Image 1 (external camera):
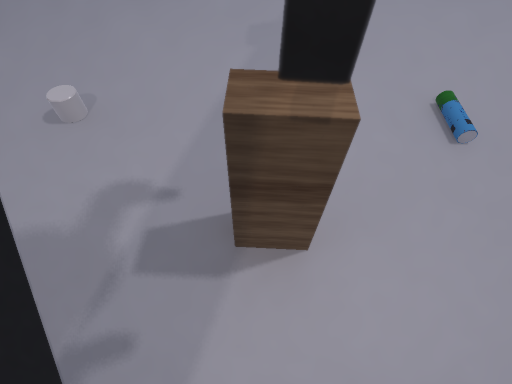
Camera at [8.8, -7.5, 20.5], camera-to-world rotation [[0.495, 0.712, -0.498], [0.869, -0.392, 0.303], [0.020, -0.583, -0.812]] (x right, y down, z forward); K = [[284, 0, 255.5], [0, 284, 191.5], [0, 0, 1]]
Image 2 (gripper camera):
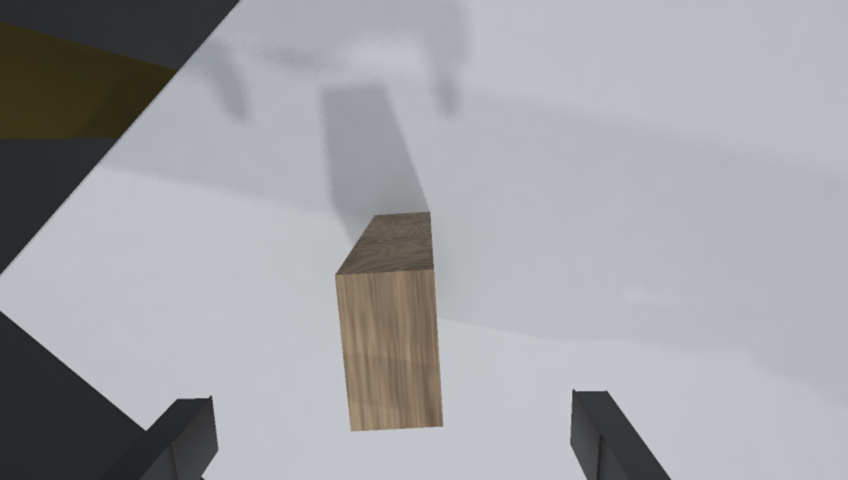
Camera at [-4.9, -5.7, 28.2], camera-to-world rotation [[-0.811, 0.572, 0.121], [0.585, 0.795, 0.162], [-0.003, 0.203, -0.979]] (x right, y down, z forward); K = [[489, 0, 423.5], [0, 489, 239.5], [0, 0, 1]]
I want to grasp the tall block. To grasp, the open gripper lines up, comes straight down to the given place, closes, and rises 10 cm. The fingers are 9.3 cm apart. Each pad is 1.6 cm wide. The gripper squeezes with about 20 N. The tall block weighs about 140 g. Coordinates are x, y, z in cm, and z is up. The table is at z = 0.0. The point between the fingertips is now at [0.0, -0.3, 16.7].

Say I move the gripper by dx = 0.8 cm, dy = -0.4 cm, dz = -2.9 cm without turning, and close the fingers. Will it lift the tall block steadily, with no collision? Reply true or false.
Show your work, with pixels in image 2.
Open fingertips: [225, 376] and [515, 370]
Their height above the table: 13.7 cm
Way in: clear.
Between the pads: nothing. They close 0.9 cm short of it.
Answer: false

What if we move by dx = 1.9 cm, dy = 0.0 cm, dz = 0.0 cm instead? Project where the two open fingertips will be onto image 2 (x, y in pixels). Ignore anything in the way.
[162, 460] and [510, 454]

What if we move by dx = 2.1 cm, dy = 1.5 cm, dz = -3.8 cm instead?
[243, 425] and [510, 420]

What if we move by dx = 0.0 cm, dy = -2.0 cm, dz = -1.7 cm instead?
[194, 339] and [516, 333]

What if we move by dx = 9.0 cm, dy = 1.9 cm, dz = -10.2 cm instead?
[190, 429] and [377, 426]
